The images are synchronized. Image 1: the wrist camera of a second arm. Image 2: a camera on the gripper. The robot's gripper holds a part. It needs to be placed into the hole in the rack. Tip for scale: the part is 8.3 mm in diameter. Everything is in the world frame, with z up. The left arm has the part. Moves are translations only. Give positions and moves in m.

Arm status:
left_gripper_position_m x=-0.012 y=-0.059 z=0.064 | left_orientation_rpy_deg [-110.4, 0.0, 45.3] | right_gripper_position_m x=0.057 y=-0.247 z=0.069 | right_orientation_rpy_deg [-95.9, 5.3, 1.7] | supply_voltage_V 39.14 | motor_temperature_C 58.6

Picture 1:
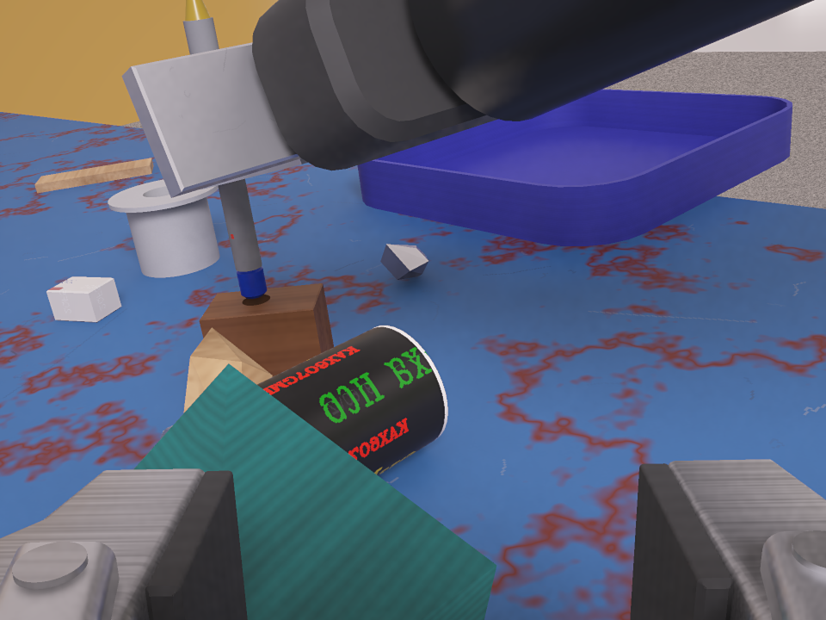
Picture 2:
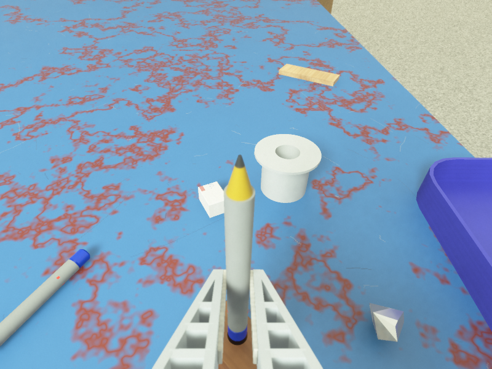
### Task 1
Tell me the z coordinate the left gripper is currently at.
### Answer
0.064
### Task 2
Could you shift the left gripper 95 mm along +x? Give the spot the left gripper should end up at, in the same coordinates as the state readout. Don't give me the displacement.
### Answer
x=0.083 y=-0.059 z=0.064
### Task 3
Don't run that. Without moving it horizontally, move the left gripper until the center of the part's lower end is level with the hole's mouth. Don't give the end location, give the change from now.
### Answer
x=0.000 y=0.000 z=-0.002
